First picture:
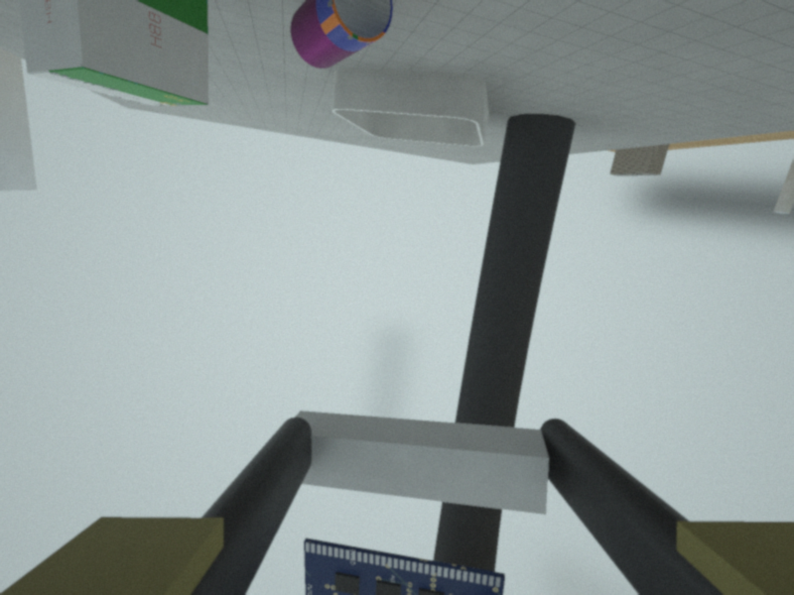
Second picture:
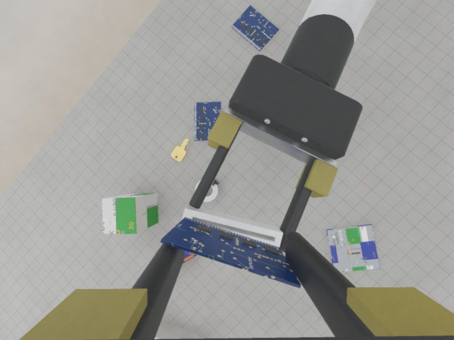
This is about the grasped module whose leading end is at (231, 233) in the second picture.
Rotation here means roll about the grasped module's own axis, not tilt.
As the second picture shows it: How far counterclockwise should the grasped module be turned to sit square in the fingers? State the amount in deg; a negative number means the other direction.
17

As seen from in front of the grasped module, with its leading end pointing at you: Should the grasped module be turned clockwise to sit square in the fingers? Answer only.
Yes

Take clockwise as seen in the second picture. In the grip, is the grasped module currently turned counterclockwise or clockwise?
Clockwise
